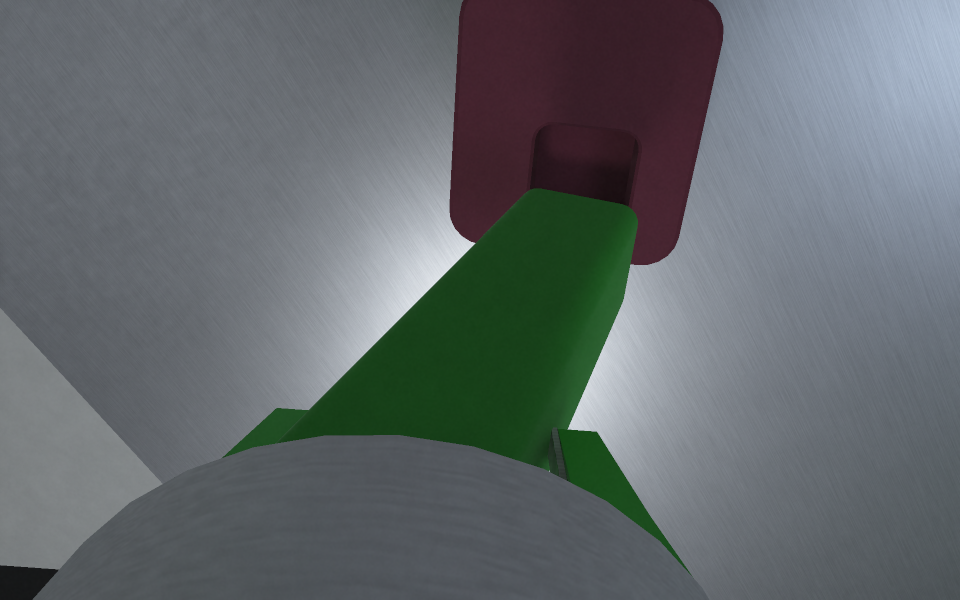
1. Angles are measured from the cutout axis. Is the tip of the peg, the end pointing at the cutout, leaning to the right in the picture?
Yes

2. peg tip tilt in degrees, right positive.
11.5

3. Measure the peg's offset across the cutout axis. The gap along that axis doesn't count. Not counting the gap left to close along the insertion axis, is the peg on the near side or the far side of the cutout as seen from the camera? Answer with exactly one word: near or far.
far

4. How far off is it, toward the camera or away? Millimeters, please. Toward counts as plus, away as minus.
-5.2 mm
